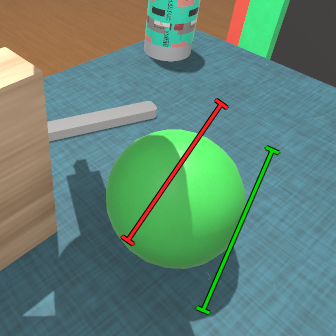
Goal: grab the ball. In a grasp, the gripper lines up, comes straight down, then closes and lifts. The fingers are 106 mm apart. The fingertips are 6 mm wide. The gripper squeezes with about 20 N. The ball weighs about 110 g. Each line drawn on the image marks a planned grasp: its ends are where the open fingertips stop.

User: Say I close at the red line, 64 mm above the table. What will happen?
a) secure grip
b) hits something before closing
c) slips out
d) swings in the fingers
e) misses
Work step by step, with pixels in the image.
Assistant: Open fingertips: (127, 240) and (221, 103)
Way in: clear.
The fingers overlap it by 6 mm from their tips.
They meet a corner or a slope.
That's too steep for friction to hold.
Answer: c
